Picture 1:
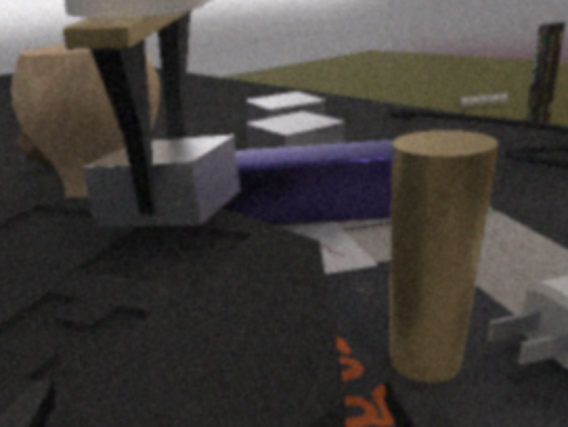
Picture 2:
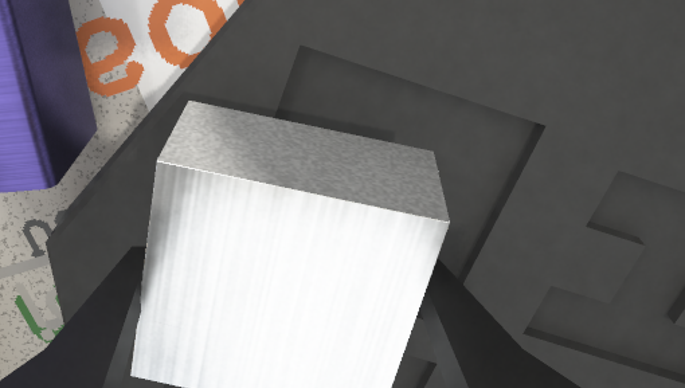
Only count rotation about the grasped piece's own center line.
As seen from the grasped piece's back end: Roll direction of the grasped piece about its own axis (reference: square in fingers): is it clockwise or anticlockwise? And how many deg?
clockwise, 10°
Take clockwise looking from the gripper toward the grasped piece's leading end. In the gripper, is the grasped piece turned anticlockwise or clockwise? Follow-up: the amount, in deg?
clockwise, 10°
